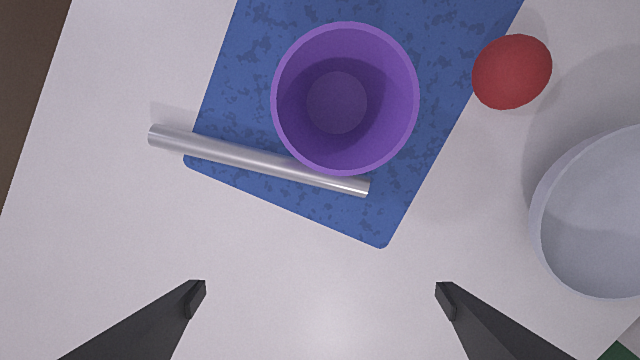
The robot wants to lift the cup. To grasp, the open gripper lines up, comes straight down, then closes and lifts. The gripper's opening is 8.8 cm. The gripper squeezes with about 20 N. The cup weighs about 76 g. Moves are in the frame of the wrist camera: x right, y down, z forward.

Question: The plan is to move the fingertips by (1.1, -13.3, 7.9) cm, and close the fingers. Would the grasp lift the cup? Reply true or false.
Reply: false

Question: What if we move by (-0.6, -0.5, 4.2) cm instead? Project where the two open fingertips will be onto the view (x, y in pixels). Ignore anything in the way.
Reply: (225, 249) and (392, 250)

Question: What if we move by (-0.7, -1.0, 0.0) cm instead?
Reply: (188, 260) and (416, 262)

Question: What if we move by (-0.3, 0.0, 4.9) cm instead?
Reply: (235, 255) and (395, 256)

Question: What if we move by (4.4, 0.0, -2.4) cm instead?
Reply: (320, 315) and (611, 317)

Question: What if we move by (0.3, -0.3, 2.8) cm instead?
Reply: (235, 259) and (419, 260)

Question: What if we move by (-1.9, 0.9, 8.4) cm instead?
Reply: (225, 254) and (357, 255)

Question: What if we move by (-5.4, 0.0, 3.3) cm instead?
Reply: (122, 262) and (299, 264)
